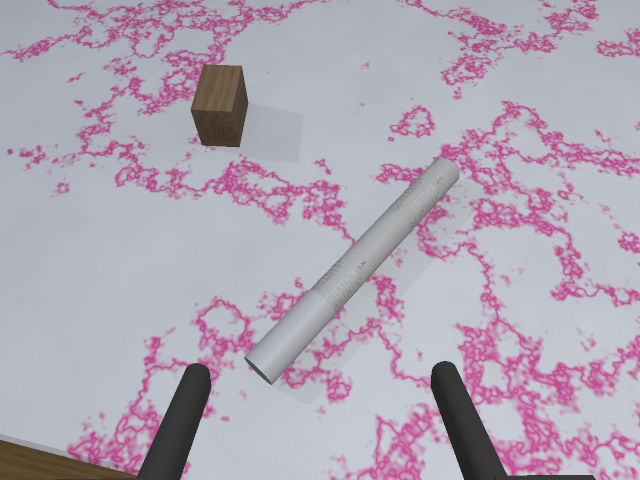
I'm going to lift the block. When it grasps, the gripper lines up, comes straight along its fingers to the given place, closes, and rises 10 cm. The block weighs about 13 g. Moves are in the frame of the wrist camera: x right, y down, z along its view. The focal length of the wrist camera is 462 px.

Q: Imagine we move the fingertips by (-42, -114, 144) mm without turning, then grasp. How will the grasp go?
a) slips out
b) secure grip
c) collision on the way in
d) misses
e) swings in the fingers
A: b

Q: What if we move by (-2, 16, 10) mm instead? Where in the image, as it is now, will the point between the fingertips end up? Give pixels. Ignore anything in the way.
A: (314, 422)
